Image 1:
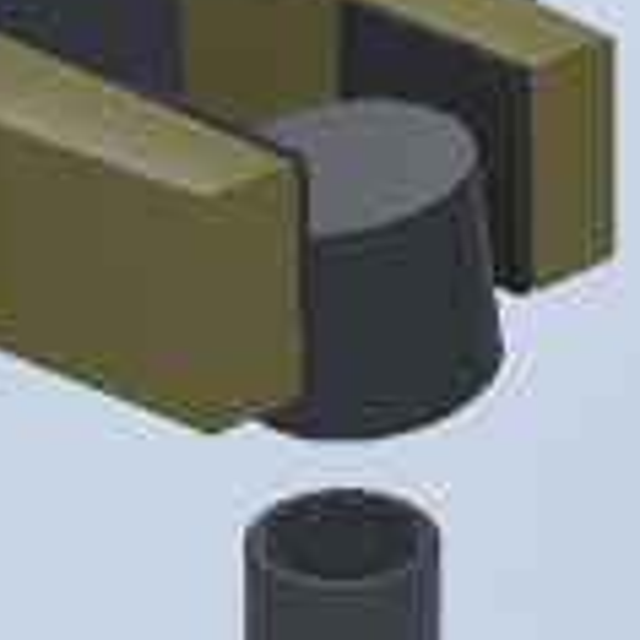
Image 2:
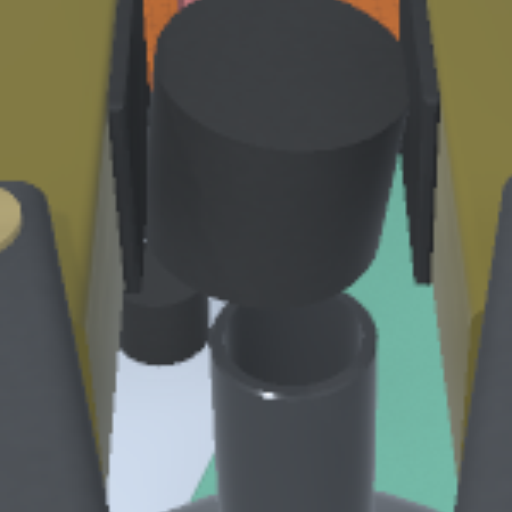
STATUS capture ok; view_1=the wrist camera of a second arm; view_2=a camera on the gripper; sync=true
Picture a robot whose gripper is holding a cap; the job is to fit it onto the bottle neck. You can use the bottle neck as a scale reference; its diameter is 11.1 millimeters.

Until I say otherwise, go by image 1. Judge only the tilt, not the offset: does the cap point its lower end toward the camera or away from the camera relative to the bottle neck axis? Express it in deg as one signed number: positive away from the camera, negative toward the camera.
2
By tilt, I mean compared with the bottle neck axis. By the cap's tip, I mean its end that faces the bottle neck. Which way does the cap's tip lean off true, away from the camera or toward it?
Away
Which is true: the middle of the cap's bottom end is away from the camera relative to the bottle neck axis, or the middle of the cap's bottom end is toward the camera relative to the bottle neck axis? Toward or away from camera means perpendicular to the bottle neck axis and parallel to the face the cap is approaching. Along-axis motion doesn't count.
away
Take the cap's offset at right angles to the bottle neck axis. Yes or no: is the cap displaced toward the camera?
No
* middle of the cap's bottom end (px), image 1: (370, 371)
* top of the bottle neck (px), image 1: (342, 537)
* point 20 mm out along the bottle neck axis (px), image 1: (342, 208)
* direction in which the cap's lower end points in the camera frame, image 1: [0.12, 0.95, 0.30]
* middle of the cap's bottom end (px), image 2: (260, 222)
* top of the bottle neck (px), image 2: (293, 335)
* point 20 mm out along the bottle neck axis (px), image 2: (289, 88)
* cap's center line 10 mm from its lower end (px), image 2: (279, 100)
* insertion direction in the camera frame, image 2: [0.00, 0.81, 0.59]
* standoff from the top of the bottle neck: 9.6 mm
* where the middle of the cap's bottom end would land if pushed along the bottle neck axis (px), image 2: (263, 334)
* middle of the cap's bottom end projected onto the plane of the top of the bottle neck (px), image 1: (370, 526)
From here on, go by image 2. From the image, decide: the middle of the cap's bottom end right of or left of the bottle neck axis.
left
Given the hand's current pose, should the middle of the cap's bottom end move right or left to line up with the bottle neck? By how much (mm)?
1.9 mm right
